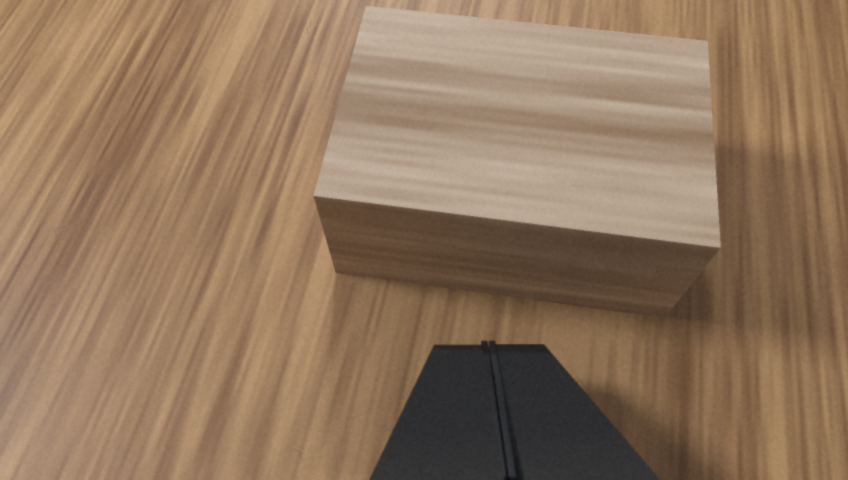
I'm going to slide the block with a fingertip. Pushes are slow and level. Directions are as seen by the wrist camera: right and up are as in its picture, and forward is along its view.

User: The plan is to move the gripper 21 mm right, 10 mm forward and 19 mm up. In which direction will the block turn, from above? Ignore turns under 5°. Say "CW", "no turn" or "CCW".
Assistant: CCW

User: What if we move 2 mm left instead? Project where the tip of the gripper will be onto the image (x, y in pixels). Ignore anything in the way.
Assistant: (478, 362)

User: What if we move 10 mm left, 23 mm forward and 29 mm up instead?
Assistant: (427, 205)
